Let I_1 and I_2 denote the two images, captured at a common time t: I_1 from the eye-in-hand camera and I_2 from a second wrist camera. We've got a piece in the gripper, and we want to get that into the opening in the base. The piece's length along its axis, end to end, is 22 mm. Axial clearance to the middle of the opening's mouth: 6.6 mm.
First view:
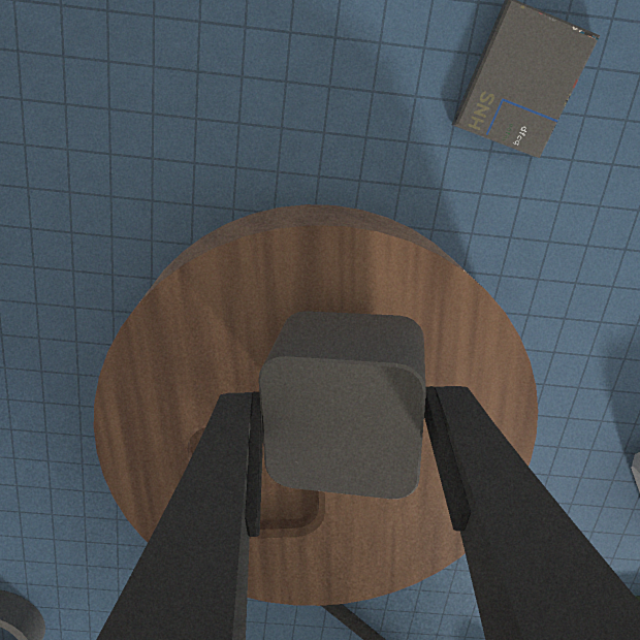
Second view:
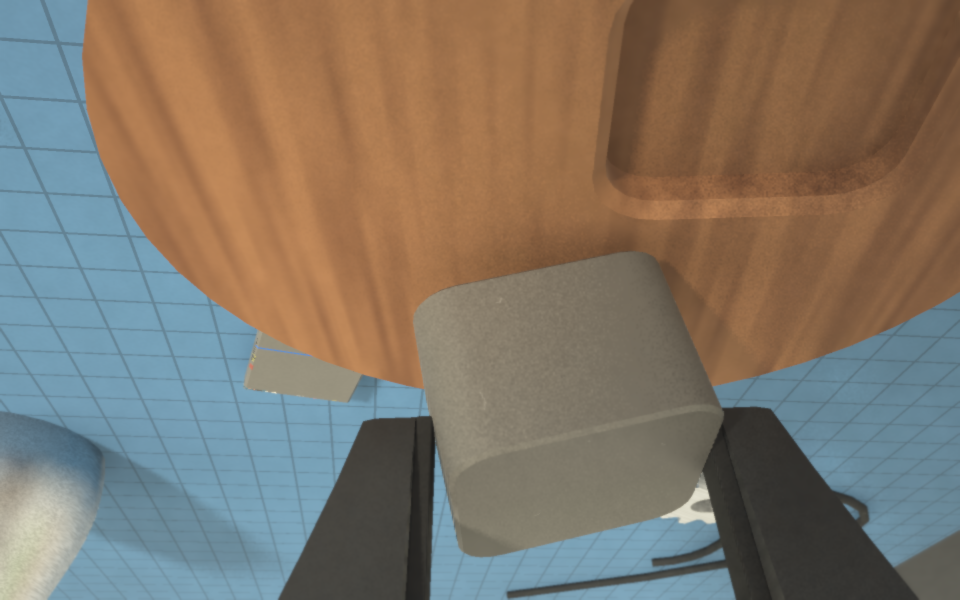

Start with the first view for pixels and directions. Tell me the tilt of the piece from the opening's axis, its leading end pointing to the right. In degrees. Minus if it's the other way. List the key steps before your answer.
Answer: Leading end at x=351, y=374
20 mm back along its center line: x=340, y=425
If it were straight, that would be at x=362, y=421
The difference has a component of 21.3 px to the left
At about 5.09 px/mm, that's 21.3 / 5.09 = 4.2 mm
Its back end leans asin(4.2 / 20) = 12° that way, so its leading end points to the right
So: 12

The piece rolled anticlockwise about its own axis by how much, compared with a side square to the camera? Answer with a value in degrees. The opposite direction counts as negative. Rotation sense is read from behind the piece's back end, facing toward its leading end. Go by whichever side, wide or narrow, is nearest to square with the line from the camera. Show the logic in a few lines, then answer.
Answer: Across its leading end, its midline runs from x=287, y=370 to x=419, y=379
Square to the camera, that would run from x=287, y=360 to x=417, y=389
So it's rolled about 10° anticlockwise
So: 10

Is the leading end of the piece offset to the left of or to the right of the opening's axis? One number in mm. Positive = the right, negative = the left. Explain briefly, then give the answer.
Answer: Leading end at x=351, y=374, opening at x=254, y=483
Gap along the axis ≈ 6.6 mm
Pushed straight in, it lands at x=348, y=362
Its miss has a component of 98.0 px to the right
Scale that way ≈ 3.95 px/mm
Offset = 98.0 / 3.95 = 24.8 mm
So: 24.8

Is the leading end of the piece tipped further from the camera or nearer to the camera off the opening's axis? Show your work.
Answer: Leading end at x=351, y=374
20 mm back along its center line: x=340, y=425
If it were straight, that would be at x=362, y=421
The difference has a component of 4.1 px further from the camera
At about 4.37 px/mm, that's 4.1 / 4.37 = 0.9 mm
Its back end leans asin(0.9 / 20) = 3° that way, so its leading end points nearer to the camera
So: nearer

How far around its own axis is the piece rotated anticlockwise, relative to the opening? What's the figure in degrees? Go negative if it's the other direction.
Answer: 0

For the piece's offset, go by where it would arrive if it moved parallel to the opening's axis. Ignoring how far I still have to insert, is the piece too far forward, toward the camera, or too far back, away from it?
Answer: It's too far forward.

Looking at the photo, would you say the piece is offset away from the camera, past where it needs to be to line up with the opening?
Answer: No
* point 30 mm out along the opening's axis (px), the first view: x=246, y=573
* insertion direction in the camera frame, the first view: [-0.01, -0.37, 0.93]
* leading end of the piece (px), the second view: x=535, y=337
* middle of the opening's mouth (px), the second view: x=780, y=106
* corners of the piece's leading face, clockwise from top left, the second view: x=412, y=294, x=659, y=243, x=632, y=371, x=432, y=415
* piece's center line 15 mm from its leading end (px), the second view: x=566, y=436
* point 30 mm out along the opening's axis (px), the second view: x=848, y=362
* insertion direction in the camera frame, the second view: [-0.02, -0.85, 0.53]
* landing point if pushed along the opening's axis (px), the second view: x=532, y=295
